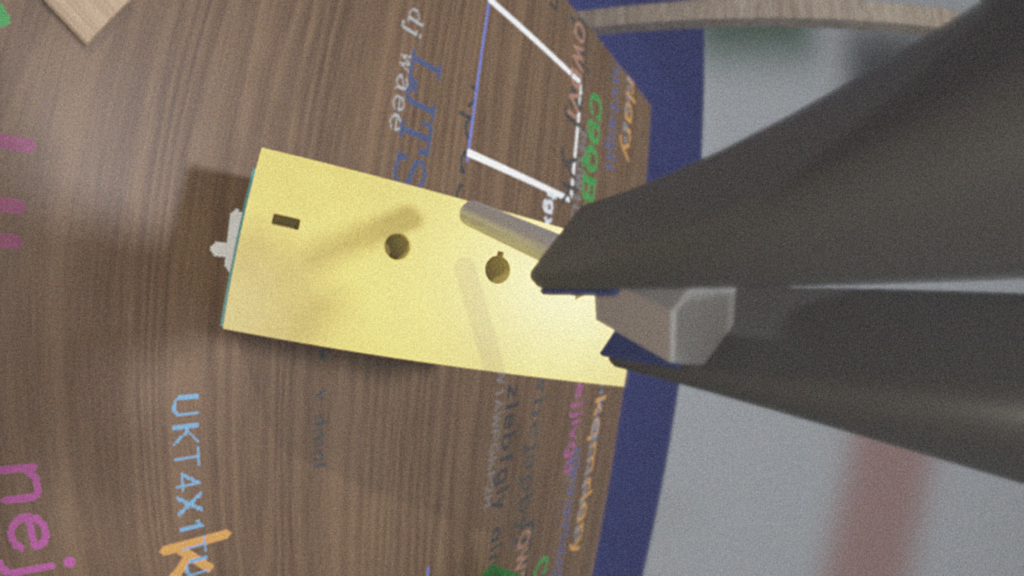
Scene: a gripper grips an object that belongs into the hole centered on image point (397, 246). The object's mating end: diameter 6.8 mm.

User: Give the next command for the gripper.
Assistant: Tilt the object's tail end 18° toward the top of the picture, pivoting on its leading end. Shift the object 3.1 mm toward the bottom of the picture and 16.9 mm nearer to the camera. Then slide it straight in.
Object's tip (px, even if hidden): [470, 213]
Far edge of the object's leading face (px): [479, 210]
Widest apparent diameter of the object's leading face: 22 px
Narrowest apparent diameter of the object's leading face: 19 px
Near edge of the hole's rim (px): [385, 250]
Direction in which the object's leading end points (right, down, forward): [-0.51, -0.31, 0.80]
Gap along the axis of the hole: 14.5 mm
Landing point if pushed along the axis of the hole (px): [449, 219]
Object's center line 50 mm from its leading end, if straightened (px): [585, 178]
